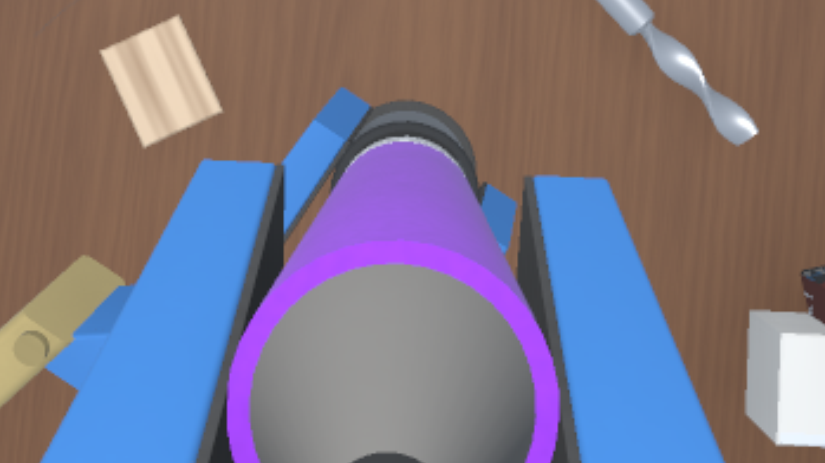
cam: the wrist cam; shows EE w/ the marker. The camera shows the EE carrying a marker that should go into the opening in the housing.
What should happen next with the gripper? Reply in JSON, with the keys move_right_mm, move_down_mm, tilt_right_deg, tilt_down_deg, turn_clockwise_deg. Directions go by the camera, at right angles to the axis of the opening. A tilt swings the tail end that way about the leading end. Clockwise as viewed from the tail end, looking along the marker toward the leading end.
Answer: {"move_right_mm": 0.0, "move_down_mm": 0.1, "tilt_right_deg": 0, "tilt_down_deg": 0, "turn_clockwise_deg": 0}
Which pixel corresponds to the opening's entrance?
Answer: [404, 196]
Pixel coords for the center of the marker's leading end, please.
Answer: [404, 202]
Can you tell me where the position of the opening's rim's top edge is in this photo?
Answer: [404, 130]
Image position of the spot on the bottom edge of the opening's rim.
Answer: [404, 262]
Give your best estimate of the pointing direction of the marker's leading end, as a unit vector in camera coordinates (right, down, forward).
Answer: [-0.01, 0.05, 1.00]
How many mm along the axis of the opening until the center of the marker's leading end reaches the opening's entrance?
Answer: Unclear from nearly end-on: roughly 5 to 24 mm. A look from the side would help.
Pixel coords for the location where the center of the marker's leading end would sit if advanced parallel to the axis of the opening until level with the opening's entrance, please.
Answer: [404, 195]
